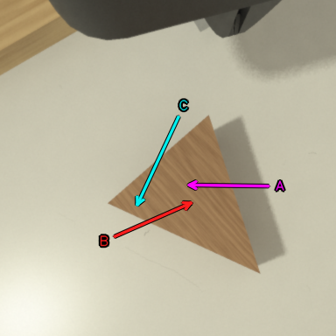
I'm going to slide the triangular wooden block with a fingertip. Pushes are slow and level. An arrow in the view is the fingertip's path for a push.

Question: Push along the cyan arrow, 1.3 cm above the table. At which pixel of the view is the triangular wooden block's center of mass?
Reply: (193, 199)

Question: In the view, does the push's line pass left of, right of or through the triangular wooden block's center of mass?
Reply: Left of it

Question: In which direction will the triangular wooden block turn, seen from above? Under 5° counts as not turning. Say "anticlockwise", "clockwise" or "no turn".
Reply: anticlockwise
